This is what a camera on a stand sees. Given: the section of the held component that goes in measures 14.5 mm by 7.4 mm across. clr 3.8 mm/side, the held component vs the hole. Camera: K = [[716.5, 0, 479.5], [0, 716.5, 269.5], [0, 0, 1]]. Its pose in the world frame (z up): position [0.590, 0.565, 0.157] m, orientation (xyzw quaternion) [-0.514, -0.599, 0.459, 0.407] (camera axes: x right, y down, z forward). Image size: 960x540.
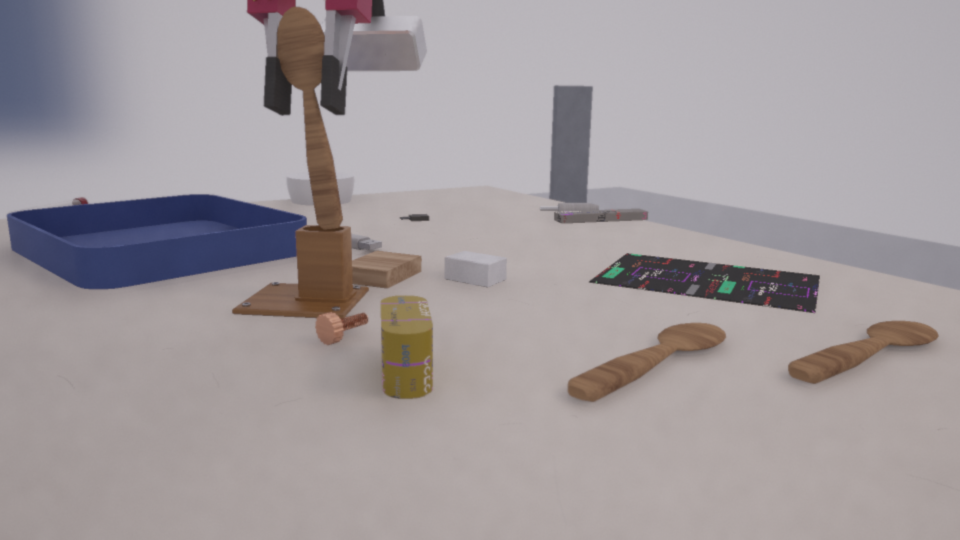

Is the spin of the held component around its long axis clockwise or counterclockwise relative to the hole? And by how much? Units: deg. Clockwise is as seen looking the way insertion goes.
clockwise, 6 degrees

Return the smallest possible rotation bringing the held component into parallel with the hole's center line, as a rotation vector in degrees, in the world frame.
[-9, 4, 0]

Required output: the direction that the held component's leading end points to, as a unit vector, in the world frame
[0.07, 0.16, -0.99]

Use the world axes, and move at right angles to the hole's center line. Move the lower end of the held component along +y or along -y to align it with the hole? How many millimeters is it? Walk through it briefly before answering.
Move right ≈ -3.9 mm, along [-0.34, 0.94, 0.00]
Move farther from the camera ≈ 4.7 mm, along [-0.94, -0.34, 0.00]
y: -3.9 × 0.94 + 4.7 × -0.34 = -5.3 mm
=> -y, 5.3 mm

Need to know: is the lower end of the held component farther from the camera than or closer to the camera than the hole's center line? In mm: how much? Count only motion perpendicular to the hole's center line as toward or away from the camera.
Can't tell exactly from this view: somewhere between 13.0 mm closer and 1.0 mm closer. I'd look again from closer, or from another side.

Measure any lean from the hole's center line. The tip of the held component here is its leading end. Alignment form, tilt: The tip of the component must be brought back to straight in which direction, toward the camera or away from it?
The tip must be brought back 7° away from the camera.

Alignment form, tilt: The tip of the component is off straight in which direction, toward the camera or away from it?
The tip is off straight by 7° toward the camera.

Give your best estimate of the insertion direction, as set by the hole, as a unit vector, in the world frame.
[0.00, 0.00, -1.00]

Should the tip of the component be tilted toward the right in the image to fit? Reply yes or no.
no

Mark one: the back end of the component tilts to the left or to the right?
left

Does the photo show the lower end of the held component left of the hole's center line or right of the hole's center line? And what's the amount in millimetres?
right, 3.9 mm

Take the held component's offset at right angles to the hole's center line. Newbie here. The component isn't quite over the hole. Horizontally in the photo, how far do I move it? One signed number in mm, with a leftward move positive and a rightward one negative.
+3.9 mm

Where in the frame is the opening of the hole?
(323, 228)

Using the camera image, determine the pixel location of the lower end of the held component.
(331, 228)

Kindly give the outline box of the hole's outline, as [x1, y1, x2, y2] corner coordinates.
[302, 225, 344, 231]

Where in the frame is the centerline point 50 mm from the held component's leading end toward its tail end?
(315, 132)

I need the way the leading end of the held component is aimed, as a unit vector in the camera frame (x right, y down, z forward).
[0.13, 0.98, 0.16]

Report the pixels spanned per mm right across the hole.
1.9

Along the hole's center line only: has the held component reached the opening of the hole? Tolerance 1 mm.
yes

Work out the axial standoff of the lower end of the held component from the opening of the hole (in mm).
0.9 mm

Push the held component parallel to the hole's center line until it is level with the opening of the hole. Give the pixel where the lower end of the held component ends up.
(331, 230)

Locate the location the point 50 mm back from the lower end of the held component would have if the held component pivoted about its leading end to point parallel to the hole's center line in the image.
(327, 132)

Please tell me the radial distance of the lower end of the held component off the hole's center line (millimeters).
6.1 mm
